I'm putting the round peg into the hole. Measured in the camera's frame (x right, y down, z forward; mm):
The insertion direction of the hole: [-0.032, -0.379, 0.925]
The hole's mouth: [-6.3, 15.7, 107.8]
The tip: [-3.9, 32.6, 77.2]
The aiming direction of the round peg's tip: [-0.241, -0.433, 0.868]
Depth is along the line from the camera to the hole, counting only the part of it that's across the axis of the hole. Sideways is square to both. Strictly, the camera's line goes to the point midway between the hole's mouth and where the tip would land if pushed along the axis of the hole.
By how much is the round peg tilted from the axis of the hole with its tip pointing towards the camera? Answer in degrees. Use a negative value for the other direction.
+3.7
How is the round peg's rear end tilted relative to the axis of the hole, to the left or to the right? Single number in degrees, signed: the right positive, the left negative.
+12.3
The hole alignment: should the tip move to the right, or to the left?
left
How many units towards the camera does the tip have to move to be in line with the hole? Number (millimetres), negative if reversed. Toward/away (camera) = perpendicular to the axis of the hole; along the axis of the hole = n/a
+3.9
